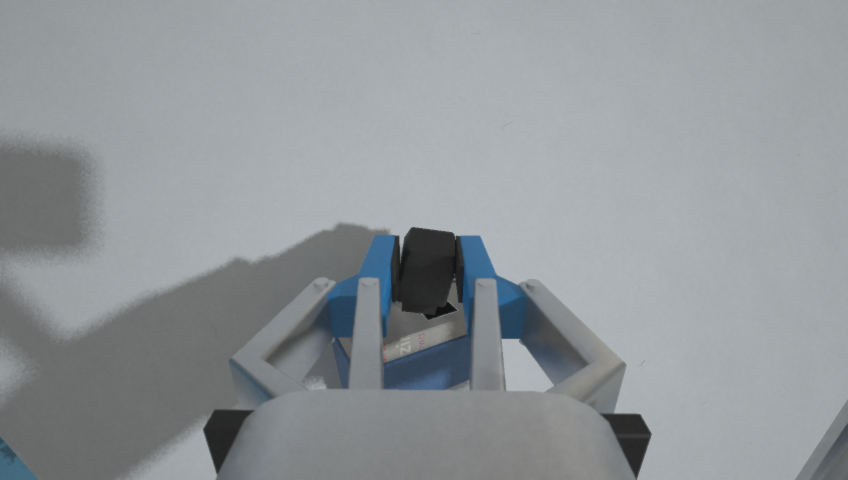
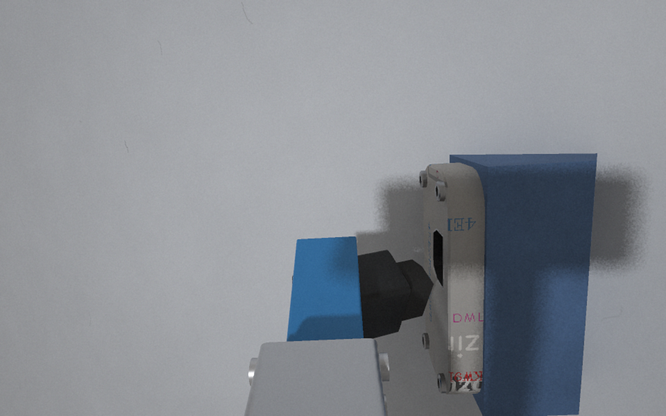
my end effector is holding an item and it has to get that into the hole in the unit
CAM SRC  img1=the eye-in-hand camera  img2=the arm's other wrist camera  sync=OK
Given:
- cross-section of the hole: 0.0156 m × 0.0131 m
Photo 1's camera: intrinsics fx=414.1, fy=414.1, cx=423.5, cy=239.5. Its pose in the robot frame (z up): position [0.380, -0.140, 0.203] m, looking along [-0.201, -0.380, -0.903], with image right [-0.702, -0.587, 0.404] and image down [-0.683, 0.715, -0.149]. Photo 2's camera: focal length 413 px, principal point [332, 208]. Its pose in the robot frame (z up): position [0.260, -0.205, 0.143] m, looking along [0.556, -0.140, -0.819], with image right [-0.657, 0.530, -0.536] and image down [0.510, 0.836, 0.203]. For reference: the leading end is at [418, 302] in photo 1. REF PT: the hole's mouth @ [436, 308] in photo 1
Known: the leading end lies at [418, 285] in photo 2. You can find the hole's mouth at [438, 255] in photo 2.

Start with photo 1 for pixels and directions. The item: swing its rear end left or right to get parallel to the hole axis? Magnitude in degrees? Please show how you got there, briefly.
Leading end at [418, 302]
30 mm back along its center line: [428, 256]
If it were straight, that would be at [418, 242]
The difference has a component of 10.7 px right
At about 2.44 px/mm, that's 10.7 / 2.44 = 4.4 mm
Its rear end leans asin(4.4 / 30) = 8° that way, so its leading end points left
Final answer: Left, 8 degrees

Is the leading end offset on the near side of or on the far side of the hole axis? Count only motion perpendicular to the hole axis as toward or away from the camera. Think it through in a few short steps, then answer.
Photo 1: leading end at [418, 302], hole at [436, 308]
Photo 2: leading end at [418, 285], hole at [438, 255]
Let g be the gap along the axis, d the offset away from photo 1's camera, and s the offset to the right in photo 1
s ≈ -8.0 mm
In photo 1 it looks 2.4 mm out along the axis: 0.83 g + 0.56 d + 0.01 s = 2.4
In photo 2 it looks 8.7 mm across the axis (down is positive): -0.74 d - 0.67 s = 8.7
Solving: g = 6.0 mm, d = -4.5 mm
Final answer: Near side

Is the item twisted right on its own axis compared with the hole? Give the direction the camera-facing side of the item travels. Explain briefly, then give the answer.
Across its leading end, its midline runs from [402, 300] to [434, 304]
Matched to the hole, that would run from [403, 306] to [433, 297]
So it's rolled about 29° left
Final answer: No

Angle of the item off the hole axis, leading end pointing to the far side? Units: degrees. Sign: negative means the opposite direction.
19
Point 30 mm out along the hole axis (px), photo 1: [437, 250]
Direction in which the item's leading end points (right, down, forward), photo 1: [-0.15, 0.71, 0.68]
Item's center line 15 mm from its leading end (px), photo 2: [374, 295]
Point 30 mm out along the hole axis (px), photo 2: [339, 260]
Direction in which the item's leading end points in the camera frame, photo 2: [0.94, -0.15, 0.30]
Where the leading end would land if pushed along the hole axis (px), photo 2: [438, 284]
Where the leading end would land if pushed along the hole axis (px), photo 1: [418, 313]
